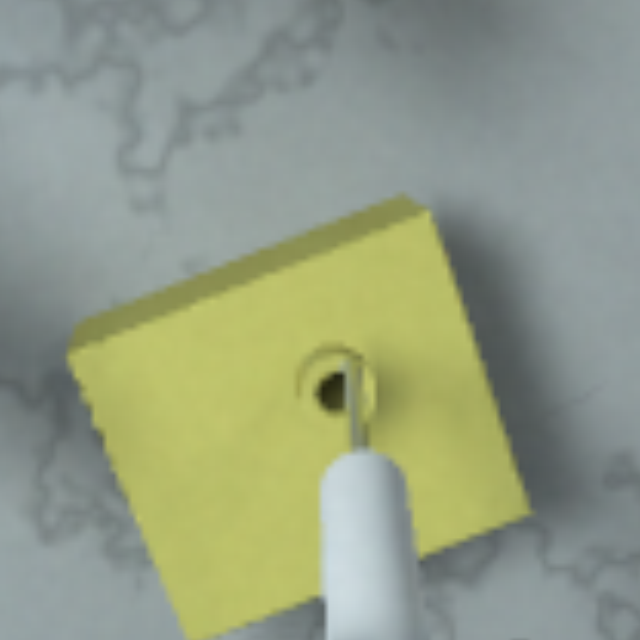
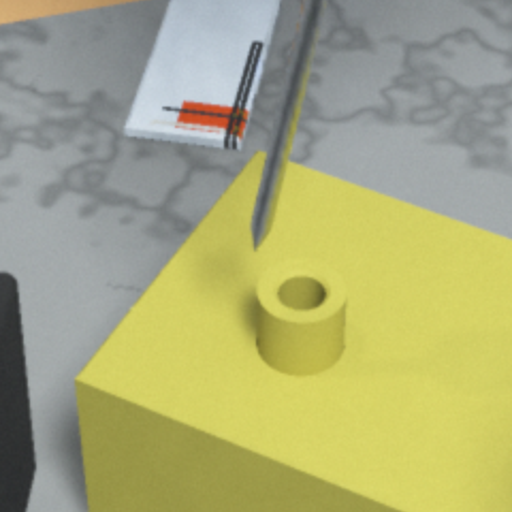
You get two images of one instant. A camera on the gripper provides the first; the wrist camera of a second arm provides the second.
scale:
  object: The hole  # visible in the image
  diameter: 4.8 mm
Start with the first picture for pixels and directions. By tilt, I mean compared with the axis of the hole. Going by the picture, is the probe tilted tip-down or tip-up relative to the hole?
tip-up
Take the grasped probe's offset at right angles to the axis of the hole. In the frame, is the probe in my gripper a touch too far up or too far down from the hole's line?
up
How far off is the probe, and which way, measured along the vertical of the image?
5.8 mm toward the top
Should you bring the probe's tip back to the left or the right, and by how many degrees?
The left, 4°
